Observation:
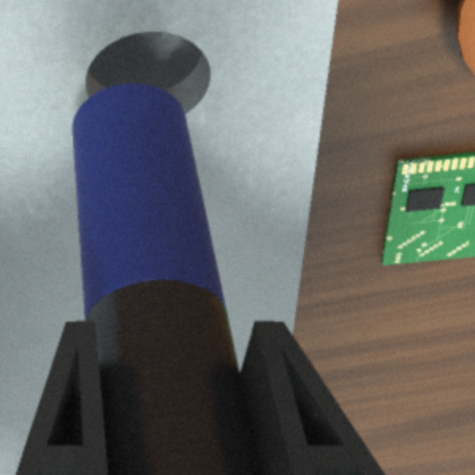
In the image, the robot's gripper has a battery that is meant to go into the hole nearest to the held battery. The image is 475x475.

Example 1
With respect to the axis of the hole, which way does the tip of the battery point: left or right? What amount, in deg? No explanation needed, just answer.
0 degrees
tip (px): [128, 124]
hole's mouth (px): [147, 80]
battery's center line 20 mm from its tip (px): [146, 251]
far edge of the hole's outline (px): [154, 125]
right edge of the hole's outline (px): [210, 71]
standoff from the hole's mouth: 7.8 mm
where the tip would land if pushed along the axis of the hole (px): [123, 83]
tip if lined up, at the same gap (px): [154, 121]
